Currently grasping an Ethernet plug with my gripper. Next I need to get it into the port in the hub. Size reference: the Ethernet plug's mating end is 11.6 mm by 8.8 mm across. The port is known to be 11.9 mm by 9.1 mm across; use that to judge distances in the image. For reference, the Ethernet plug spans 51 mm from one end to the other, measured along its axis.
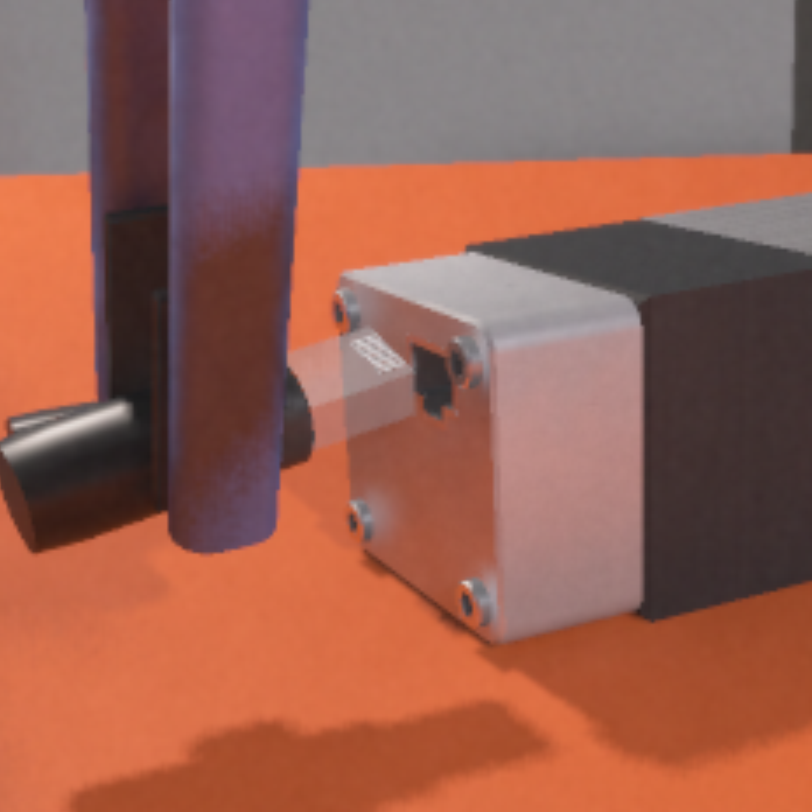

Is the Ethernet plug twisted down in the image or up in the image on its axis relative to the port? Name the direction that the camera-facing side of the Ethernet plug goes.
down
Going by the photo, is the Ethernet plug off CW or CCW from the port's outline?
It's off 20° CW.
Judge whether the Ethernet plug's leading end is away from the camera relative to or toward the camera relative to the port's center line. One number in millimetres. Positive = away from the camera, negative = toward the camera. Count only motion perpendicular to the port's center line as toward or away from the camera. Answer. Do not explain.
-4.1
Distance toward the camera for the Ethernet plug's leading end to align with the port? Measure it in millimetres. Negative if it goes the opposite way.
-4.1
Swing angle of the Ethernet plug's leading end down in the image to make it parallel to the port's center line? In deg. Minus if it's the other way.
8
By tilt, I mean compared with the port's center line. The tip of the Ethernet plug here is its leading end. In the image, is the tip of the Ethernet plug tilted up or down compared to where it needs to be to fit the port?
up
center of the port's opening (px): [431, 375]
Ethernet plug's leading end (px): [392, 369]
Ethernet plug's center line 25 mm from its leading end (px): [215, 430]
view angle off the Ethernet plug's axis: 66°
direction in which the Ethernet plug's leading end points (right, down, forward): [0.88, -0.32, 0.35]
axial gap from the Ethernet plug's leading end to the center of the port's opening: 7.2 mm
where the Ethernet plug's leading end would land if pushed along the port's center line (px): [442, 360]
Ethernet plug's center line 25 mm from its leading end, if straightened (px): [207, 402]
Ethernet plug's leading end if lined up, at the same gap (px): [382, 384]
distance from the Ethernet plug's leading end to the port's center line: 4.5 mm
